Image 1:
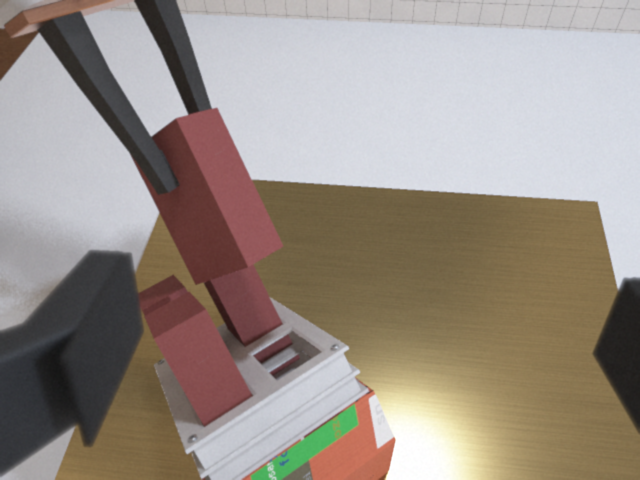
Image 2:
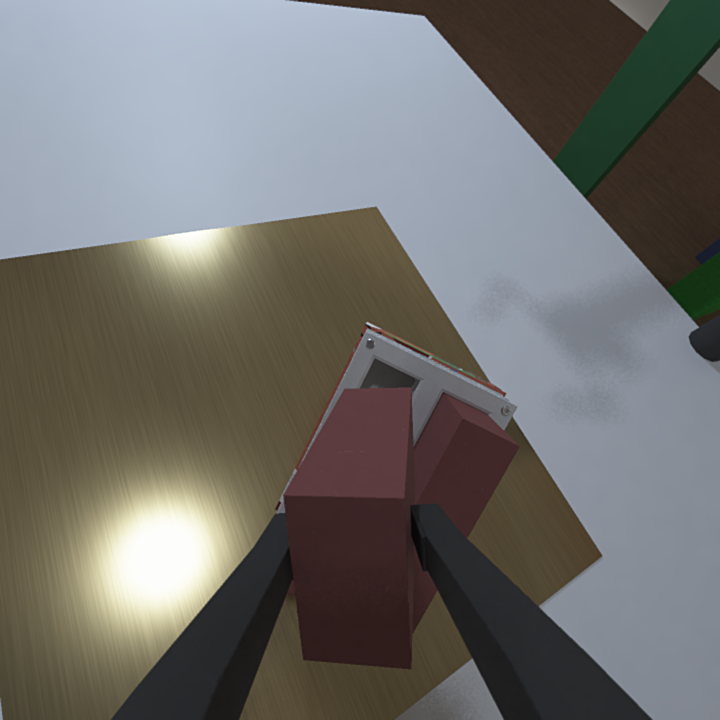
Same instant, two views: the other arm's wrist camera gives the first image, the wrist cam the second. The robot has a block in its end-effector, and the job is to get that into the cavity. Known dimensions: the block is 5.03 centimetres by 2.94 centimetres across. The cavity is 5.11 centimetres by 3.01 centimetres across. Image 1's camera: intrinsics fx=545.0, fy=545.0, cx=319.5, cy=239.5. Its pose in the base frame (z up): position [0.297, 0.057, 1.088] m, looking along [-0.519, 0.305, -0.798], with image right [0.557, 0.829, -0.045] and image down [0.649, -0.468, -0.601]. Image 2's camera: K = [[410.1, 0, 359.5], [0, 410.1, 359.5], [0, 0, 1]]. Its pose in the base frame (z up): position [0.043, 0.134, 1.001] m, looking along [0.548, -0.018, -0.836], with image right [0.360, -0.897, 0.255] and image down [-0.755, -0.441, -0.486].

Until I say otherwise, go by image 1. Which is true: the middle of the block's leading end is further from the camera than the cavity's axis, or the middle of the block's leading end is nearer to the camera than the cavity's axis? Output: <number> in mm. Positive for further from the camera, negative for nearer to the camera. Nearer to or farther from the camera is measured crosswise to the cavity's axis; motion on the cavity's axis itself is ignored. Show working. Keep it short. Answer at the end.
Image 1: leading end at (238, 266), cavity at (284, 351)
Image 2: leading end at (380, 441), cavity at (378, 407)
Let g be the gap along the axis, d the offset away from image 1's camera, and s the offset to the right in image 1
s ≈ -1.1 mm
In image 1 it looks 54.9 mm out along the axis: 0.91 g + 0.41 d = 54.9
In image 2 it looks 15.1 mm out along the axis: 0.24 g + 0.78 d - 0.57 s = 15.1
Solving: g = 60.3 mm, d = 0.0 mm
Final answer: 0.0
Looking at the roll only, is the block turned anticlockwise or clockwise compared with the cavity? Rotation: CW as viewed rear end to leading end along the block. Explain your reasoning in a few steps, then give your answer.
Across its leading end, its midline runs from (220, 276) to (255, 256)
Matched to the cavity, that would run from (215, 277) to (261, 254)
So it's rolled about 29° anticlockwise
Final answer: anticlockwise
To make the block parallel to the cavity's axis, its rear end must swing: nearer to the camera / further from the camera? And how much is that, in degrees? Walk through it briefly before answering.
If it were straight, the block would be seen about 76° from end-on
It's seen about 85° from end-on
Its rear end leans 85 - 76 = 9° further from the camera, so its leading end points nearer to the camera
Final answer: nearer, 9 degrees
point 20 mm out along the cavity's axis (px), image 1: (270, 323)
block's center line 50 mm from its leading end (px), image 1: (199, 186)
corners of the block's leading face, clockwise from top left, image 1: (195, 285), (230, 265), (283, 246), (248, 267)
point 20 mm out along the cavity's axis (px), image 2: (378, 416)
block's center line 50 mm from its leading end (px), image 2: (366, 506)
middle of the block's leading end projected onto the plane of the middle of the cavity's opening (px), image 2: (379, 408)
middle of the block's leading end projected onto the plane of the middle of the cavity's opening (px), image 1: (282, 352)
